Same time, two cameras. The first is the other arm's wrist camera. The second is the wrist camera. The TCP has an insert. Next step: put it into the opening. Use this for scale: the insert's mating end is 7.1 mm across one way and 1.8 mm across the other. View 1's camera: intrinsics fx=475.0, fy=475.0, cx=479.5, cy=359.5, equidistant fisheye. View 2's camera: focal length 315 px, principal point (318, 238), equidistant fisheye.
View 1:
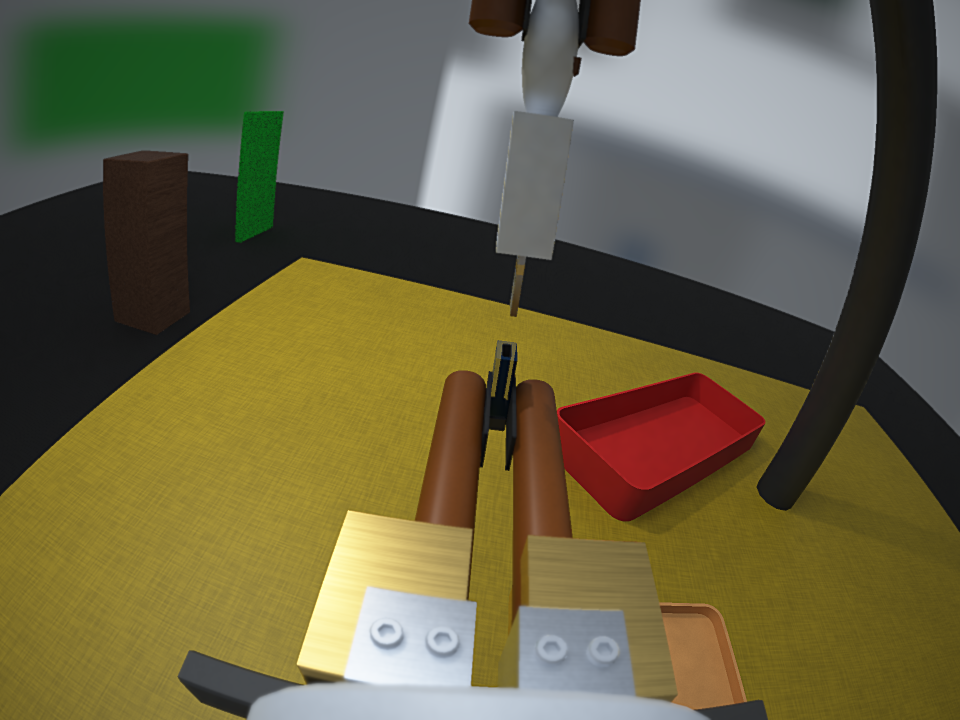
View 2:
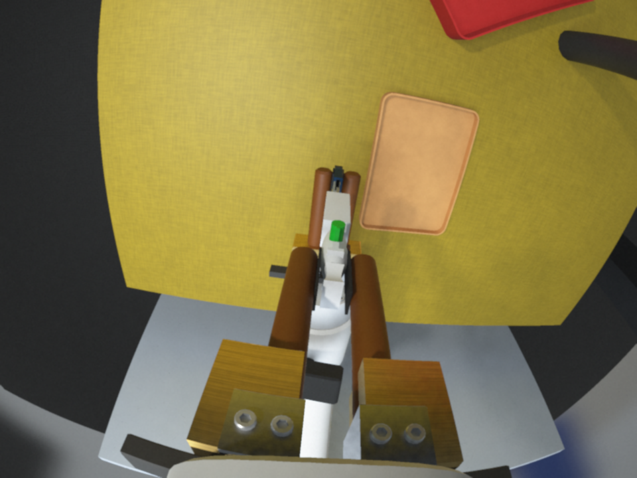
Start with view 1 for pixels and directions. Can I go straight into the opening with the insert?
Yes. It's lined up and straight, so push it straight in.
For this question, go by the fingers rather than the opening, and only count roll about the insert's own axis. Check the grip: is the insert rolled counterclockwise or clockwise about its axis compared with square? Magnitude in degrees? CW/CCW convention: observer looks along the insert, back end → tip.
0 deg
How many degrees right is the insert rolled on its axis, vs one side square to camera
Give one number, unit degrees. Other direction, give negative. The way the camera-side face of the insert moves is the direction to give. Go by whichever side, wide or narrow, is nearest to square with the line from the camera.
4
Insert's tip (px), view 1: (513, 311)
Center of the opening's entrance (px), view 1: (507, 350)
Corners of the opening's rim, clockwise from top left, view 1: (503, 343), (511, 344), (511, 357), (502, 356)
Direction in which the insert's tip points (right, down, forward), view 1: [-0.11, 0.87, 0.48]
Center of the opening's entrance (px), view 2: (337, 185)
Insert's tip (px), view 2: (337, 192)
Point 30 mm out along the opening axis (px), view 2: (336, 205)
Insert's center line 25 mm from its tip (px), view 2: (336, 210)
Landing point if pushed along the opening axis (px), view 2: (337, 185)
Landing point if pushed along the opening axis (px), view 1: (506, 350)
